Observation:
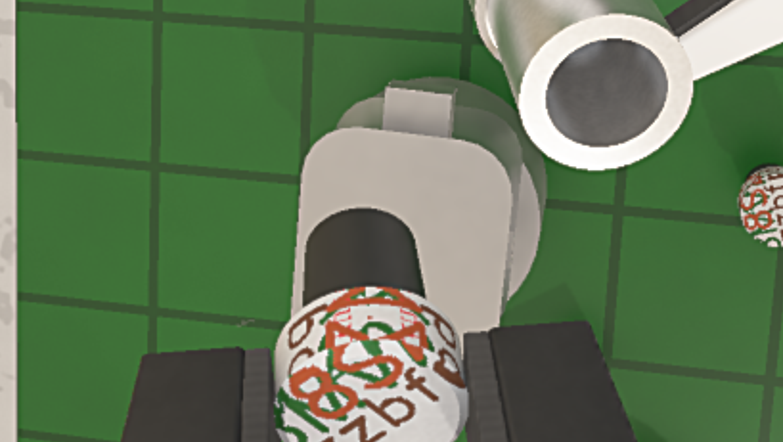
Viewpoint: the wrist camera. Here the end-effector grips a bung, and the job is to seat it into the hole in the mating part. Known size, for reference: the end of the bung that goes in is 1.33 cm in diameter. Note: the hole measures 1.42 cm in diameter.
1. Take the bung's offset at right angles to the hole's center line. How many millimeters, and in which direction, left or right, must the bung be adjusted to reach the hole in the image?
31 mm, right
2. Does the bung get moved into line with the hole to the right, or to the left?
right
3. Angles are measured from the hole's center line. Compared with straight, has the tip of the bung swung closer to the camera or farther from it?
closer
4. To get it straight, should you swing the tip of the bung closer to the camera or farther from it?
farther
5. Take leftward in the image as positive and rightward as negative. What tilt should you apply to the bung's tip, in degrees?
2.2°
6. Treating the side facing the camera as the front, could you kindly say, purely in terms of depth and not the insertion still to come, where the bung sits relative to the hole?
Behind it
